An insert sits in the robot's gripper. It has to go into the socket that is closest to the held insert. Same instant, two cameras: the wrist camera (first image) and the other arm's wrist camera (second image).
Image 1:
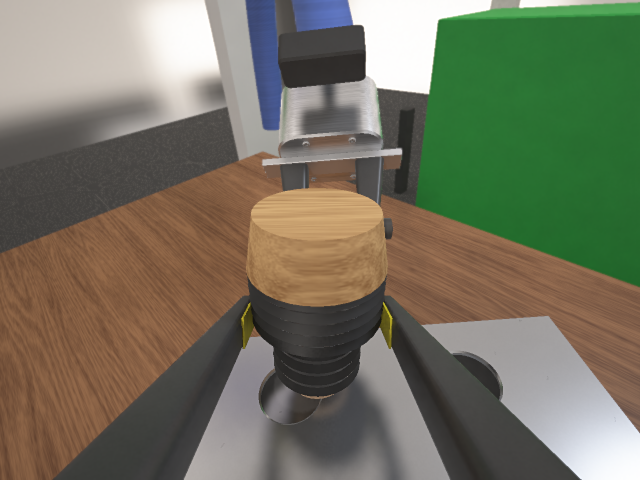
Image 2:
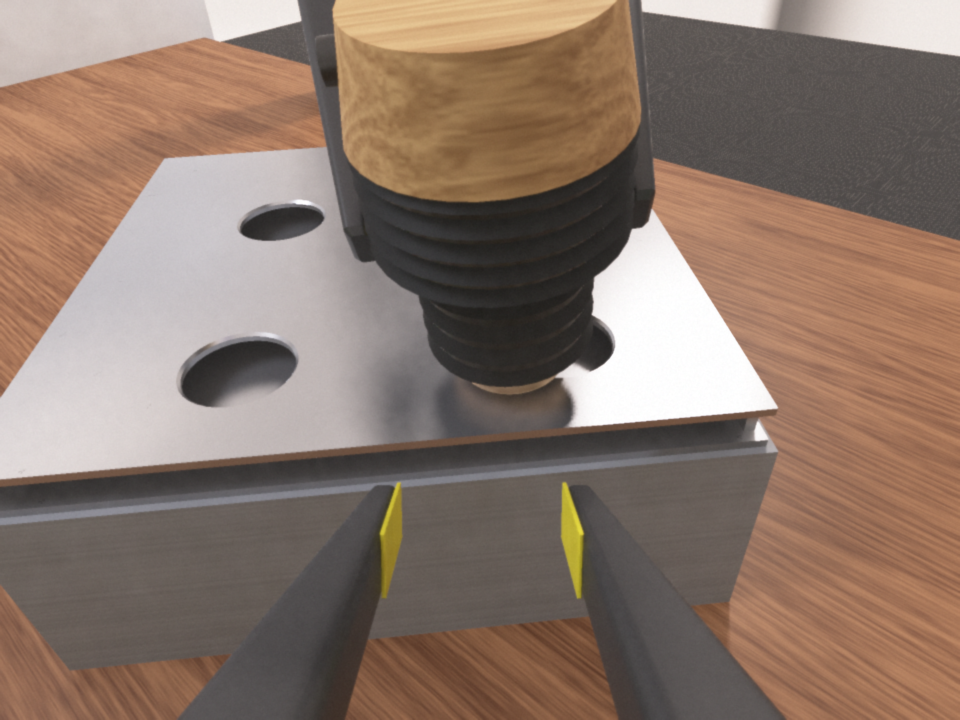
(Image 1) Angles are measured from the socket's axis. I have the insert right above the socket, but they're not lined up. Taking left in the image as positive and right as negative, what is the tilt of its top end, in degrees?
-5.4°
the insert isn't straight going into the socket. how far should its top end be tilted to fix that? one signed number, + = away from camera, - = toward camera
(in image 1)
-7.2°
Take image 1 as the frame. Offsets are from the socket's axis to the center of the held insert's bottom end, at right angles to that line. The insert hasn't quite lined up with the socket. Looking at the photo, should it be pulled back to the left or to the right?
It should be pulled back to the left.
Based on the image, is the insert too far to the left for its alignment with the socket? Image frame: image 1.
No
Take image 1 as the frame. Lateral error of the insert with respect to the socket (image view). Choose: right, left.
Right
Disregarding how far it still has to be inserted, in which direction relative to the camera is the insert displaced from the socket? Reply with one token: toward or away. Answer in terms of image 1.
away
